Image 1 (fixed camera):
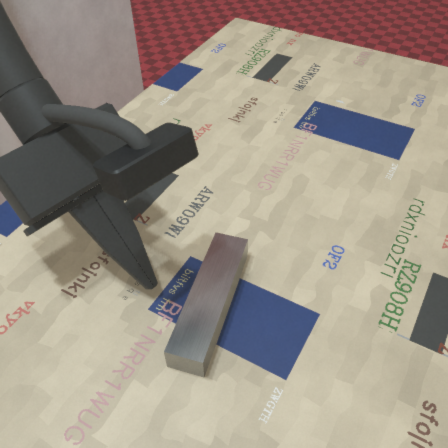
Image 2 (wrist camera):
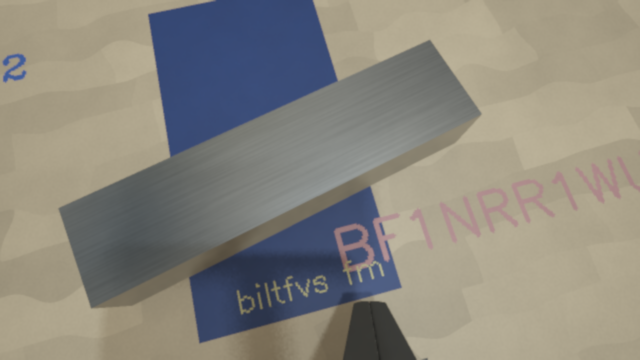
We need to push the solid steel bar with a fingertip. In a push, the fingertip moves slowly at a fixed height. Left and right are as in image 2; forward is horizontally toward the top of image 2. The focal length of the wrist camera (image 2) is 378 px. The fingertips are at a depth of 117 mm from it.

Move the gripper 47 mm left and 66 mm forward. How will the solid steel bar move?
It slides, and turns clockwise by about 35° (seen from above).

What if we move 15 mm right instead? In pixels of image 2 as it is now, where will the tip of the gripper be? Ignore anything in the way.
(417, 309)
